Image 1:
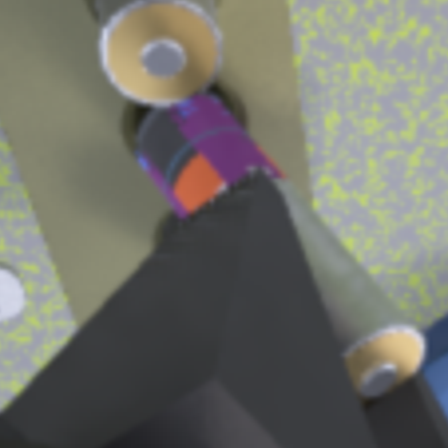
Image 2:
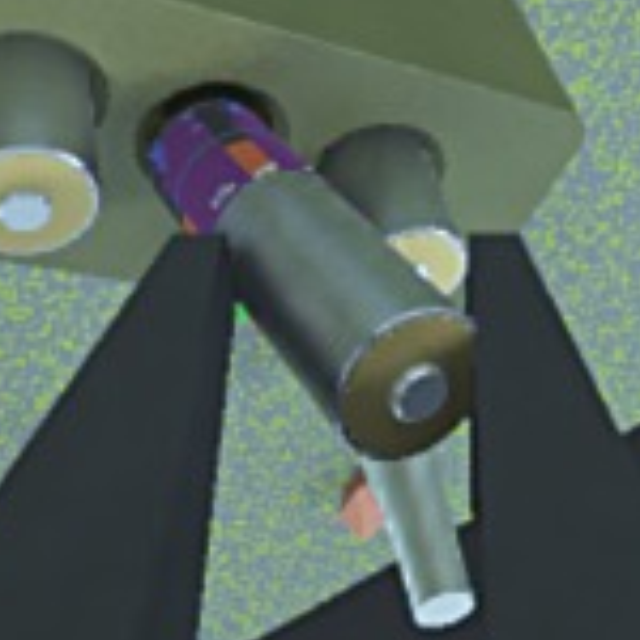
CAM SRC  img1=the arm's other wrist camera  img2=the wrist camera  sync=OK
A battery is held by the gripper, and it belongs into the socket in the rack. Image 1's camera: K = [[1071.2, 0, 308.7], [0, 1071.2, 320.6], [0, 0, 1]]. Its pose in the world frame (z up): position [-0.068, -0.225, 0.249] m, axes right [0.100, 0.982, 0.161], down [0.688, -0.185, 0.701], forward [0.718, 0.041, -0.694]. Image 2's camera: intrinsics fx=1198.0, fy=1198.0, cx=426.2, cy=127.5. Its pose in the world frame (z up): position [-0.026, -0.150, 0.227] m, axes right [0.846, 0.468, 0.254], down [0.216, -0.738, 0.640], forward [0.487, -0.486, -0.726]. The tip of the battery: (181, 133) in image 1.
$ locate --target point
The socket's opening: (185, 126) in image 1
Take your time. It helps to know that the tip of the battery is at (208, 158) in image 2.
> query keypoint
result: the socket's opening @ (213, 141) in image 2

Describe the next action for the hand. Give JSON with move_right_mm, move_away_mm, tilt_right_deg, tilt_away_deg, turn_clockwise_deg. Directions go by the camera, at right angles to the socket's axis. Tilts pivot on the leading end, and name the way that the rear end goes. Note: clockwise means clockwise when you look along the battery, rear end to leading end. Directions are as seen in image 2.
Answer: {"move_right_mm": 0.8, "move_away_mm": -0.2, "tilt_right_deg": -15, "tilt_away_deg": 16, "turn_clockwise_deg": 0}
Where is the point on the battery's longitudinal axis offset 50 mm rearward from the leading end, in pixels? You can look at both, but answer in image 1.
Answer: (373, 375)
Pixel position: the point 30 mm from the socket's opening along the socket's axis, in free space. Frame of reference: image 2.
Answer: (251, 339)
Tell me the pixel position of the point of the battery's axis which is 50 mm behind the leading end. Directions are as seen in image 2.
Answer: (415, 388)
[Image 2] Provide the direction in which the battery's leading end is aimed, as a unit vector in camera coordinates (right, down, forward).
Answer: [-0.48, -0.35, 0.80]
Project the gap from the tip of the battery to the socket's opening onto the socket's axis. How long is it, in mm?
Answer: 2 mm
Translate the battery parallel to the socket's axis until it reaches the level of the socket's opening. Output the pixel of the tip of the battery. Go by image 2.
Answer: (206, 143)
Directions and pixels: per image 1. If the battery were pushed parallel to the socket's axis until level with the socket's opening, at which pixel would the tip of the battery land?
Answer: (180, 123)
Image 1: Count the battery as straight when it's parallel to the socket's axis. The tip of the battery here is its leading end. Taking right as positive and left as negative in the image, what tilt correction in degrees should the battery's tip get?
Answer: 21°
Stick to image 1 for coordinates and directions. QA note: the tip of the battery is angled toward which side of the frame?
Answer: Left
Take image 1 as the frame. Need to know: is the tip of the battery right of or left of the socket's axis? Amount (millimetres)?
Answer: Left, 1 mm
